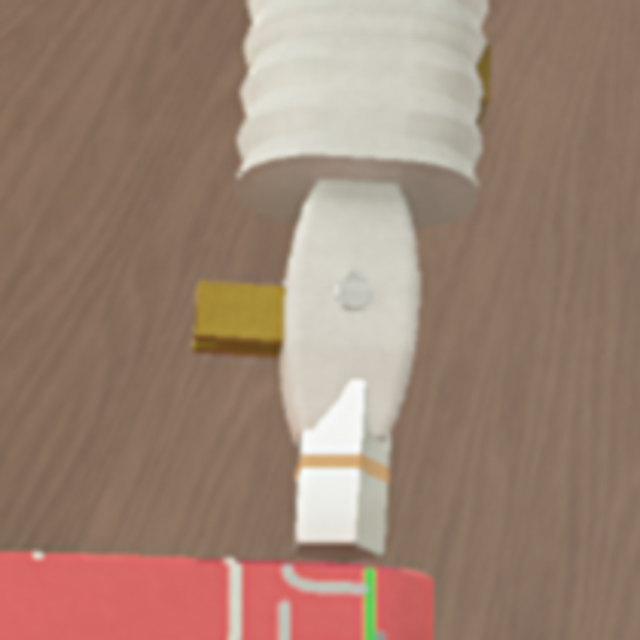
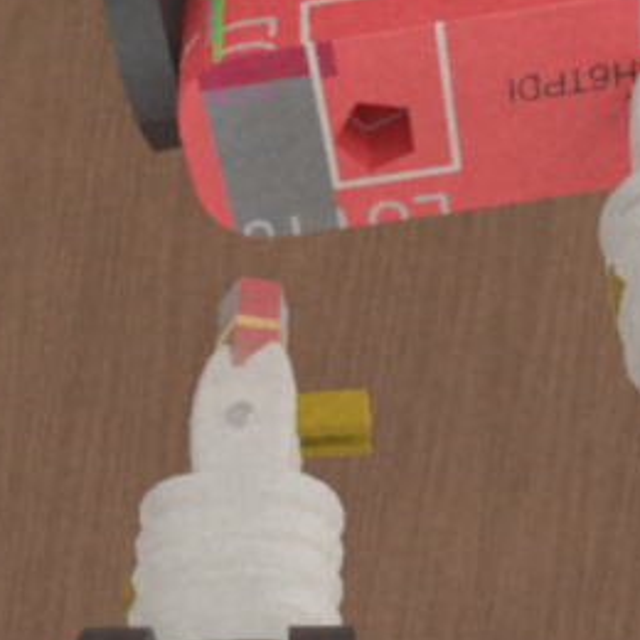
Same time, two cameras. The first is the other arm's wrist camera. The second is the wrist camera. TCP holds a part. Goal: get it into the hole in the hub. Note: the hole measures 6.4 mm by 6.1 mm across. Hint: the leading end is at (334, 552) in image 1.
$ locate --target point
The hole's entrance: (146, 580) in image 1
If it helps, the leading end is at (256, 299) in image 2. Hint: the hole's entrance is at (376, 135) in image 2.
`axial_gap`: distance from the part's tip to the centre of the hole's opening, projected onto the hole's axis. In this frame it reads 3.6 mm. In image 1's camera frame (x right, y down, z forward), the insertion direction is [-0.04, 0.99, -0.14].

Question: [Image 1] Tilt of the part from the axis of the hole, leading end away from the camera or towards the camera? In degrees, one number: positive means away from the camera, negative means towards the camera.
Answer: -5
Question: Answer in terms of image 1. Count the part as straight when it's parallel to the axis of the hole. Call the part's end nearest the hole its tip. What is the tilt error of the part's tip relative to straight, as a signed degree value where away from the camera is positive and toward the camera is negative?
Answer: -5°
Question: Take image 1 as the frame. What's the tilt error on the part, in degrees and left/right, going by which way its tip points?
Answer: 3° left
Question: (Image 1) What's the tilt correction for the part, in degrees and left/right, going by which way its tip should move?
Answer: 3° right
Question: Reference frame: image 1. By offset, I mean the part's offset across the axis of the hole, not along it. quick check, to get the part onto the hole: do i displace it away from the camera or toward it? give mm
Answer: toward the camera, 12.1 mm
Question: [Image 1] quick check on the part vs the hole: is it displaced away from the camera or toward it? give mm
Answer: away from the camera, 12.1 mm
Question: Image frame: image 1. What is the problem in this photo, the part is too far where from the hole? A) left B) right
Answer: B
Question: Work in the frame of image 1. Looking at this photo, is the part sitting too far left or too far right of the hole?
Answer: It's sitting too far right.
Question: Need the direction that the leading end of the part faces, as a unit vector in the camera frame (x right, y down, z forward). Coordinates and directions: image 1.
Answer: [-0.09, 0.97, -0.22]
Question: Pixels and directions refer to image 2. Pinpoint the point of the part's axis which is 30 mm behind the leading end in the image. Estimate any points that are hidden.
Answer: (236, 602)
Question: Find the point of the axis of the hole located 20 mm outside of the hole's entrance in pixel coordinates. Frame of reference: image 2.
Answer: (388, 303)
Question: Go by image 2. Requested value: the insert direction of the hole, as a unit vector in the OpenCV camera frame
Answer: [-0.02, -0.74, 0.67]
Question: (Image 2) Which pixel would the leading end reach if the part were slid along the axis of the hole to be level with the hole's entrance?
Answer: (256, 271)
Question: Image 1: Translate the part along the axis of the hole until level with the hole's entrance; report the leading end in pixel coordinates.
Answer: (333, 613)
